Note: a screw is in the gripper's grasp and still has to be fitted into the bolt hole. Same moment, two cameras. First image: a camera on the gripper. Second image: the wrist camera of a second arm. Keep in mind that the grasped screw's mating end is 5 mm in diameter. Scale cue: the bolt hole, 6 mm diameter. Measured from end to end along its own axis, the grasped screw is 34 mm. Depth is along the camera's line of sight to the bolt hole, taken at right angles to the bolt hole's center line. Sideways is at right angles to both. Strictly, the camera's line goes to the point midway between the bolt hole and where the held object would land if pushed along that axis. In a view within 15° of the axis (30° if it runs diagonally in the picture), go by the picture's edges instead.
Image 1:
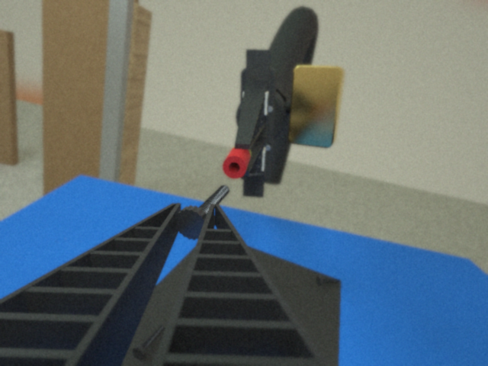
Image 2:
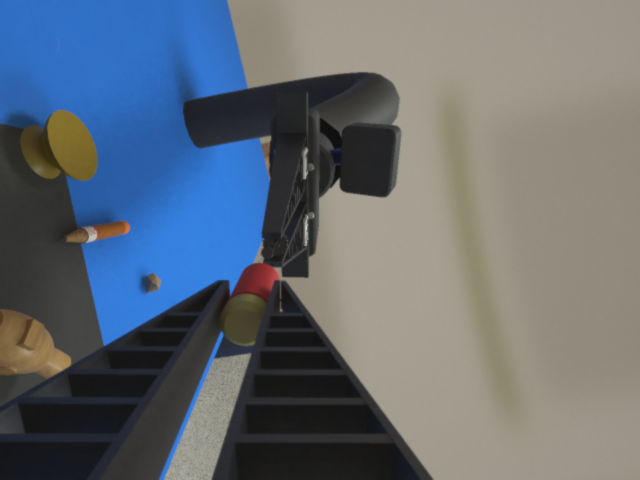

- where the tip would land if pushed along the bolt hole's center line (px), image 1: [234, 169]
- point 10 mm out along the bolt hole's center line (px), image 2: [263, 270]

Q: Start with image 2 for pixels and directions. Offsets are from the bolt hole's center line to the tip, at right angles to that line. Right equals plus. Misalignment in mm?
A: -1.1 mm

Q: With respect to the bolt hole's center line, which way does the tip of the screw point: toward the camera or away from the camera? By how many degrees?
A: 10° toward

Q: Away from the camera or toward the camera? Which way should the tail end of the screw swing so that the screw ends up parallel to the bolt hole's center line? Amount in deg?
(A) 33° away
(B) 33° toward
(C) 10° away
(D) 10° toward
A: D
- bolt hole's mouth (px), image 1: [234, 167]
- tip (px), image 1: [224, 189]
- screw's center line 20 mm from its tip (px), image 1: [206, 208]
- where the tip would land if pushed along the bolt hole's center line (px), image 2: [256, 281]
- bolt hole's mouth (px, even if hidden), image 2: [259, 281]
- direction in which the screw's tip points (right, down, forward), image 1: [0.29, -0.34, 0.89]
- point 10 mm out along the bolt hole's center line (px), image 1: [231, 173]
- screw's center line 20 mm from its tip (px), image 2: [272, 246]

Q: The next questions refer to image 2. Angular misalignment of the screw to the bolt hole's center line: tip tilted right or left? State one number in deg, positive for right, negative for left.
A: -3

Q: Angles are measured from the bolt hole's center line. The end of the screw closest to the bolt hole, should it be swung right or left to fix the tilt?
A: It should be swung right.
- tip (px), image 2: [267, 253]

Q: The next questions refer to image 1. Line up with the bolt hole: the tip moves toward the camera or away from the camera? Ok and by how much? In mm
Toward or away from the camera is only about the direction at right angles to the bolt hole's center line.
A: 1.1 mm toward

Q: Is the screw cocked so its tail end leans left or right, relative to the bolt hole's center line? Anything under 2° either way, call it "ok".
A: left
